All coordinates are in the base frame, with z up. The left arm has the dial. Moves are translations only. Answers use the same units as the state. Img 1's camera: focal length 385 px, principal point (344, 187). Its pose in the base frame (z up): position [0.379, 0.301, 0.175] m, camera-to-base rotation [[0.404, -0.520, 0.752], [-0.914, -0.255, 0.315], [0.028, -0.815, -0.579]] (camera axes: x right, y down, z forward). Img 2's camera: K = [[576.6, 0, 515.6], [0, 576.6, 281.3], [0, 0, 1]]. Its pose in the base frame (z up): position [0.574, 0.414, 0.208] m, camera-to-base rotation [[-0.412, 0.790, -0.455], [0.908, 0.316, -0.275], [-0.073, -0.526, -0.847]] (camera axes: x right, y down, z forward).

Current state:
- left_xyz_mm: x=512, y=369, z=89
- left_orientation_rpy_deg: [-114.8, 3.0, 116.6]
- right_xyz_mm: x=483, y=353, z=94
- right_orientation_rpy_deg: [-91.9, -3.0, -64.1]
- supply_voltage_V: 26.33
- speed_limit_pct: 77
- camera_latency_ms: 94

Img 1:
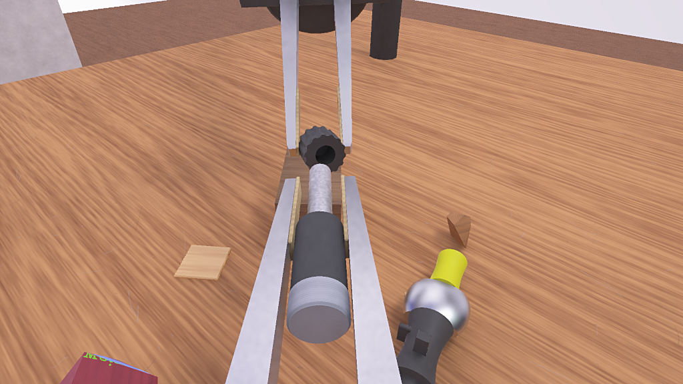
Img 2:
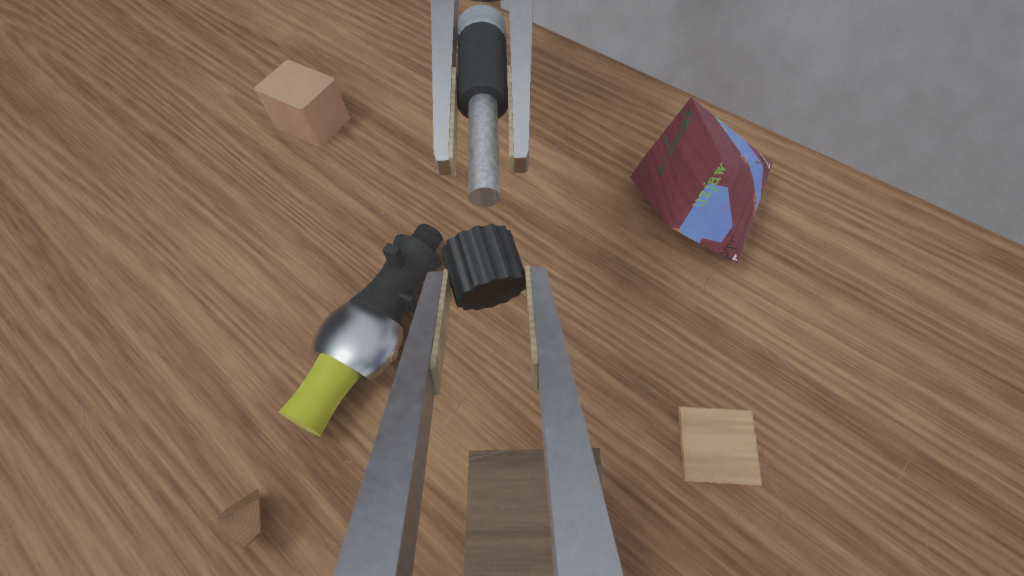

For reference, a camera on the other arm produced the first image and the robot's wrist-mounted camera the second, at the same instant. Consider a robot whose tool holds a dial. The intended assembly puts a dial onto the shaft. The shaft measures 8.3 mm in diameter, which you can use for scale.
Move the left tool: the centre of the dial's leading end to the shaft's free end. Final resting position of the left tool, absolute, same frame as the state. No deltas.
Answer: x=498, y=365, z=89
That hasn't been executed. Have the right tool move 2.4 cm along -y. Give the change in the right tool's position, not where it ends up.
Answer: x=0, y=-24, z=0
